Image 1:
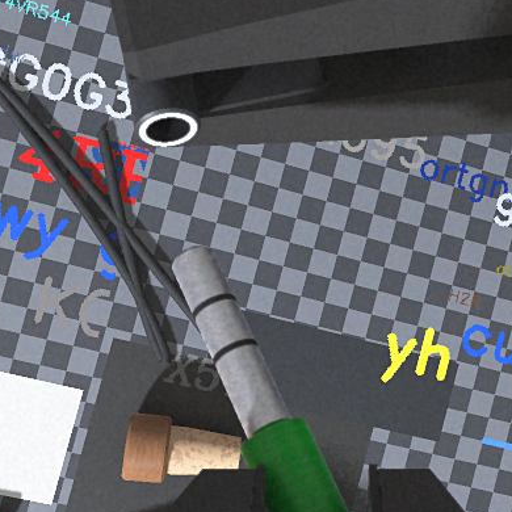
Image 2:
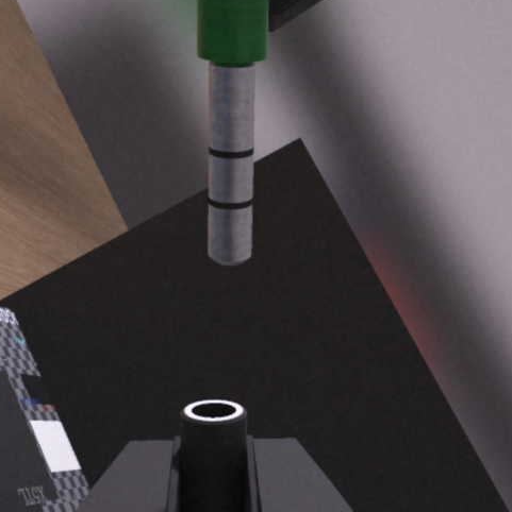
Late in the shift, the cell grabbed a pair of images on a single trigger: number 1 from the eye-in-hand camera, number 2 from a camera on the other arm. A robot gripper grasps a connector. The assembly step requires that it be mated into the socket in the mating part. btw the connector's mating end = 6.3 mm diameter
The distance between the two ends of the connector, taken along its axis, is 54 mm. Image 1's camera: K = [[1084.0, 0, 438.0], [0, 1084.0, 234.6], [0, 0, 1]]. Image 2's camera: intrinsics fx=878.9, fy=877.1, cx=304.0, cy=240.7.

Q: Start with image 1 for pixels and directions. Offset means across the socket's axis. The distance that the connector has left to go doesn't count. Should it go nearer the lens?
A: No
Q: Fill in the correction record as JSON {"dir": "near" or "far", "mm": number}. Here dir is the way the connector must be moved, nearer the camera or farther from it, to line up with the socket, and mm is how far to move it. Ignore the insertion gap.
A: {"dir": "far", "mm": 2}
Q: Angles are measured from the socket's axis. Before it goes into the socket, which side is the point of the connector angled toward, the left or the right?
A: It's angled toward the left.
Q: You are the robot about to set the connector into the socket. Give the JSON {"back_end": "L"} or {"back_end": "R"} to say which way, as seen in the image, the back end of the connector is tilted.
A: {"back_end": "R"}
